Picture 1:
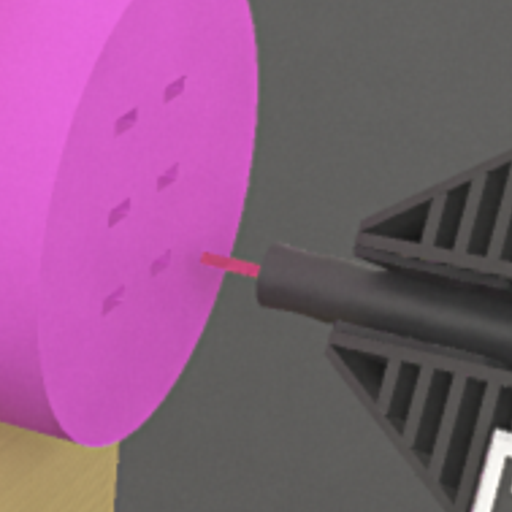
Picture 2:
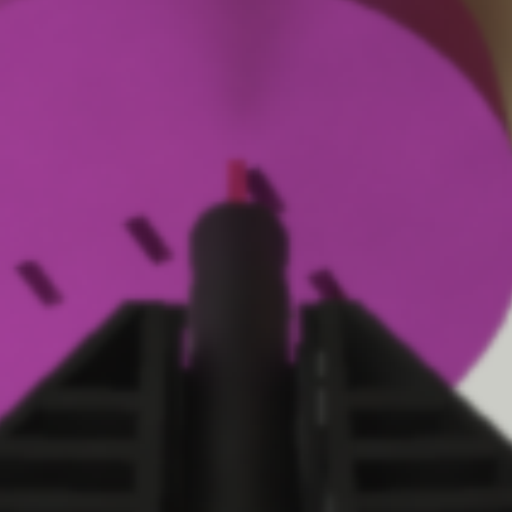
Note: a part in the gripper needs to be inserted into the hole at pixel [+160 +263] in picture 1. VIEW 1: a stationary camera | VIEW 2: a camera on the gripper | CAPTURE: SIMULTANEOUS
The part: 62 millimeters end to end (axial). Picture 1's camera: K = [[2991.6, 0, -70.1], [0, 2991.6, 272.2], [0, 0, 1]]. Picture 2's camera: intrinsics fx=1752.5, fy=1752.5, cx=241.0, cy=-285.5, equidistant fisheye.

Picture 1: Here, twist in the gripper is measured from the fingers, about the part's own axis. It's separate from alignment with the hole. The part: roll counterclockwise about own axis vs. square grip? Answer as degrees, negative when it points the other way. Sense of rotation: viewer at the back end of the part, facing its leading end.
+3

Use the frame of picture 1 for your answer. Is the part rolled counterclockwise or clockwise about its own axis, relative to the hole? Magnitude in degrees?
Clockwise, 26°

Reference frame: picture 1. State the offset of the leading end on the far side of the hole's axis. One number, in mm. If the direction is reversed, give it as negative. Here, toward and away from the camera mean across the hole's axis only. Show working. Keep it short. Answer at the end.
Picture 1: leading end at (208, 259), hole at (160, 263)
Picture 2: leading end at (237, 182), hole at (262, 193)
Let g be the gap along the axis, d the offset away from picture 1's camera, and s the offset downward in picture 1
s ≈ -2.1 mm
In picture 1 it looks 5.8 mm out along the axis: 0.93 g + 0.36 d = 5.8
In picture 2 it looks -1.1 mm out along the axis: 0.62 g - 0.79 d - 0.02 s = -1.1
Solving: g = 4.4 mm, d = 4.9 mm
So: +4.9
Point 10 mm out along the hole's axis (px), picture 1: (231, 281)
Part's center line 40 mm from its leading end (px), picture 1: (502, 332)
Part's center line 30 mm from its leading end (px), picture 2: (241, 424)
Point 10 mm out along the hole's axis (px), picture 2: (265, 263)
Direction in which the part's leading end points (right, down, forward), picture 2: [-0.01, -0.38, 0.92]
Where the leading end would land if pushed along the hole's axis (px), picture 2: (237, 152)
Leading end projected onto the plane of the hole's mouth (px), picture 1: (177, 251)
